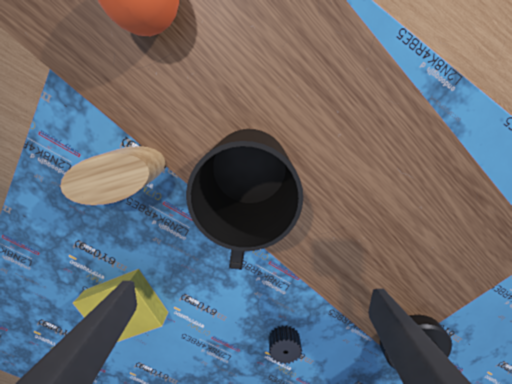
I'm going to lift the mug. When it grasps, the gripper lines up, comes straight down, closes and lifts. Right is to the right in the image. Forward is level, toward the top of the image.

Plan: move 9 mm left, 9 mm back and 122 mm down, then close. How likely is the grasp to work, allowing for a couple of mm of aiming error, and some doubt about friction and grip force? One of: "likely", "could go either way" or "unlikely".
likely

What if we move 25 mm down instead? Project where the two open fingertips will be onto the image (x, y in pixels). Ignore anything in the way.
(157, 260) and (350, 266)

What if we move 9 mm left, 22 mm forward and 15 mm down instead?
(122, 231) and (343, 238)

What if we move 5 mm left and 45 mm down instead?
(161, 240) and (329, 246)

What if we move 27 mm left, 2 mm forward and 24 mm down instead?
(105, 258) and (299, 264)

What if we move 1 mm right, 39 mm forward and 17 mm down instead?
(143, 195) and (370, 202)

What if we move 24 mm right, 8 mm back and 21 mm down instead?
(202, 278) and (397, 284)

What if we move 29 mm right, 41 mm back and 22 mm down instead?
(215, 325) and (394, 331)
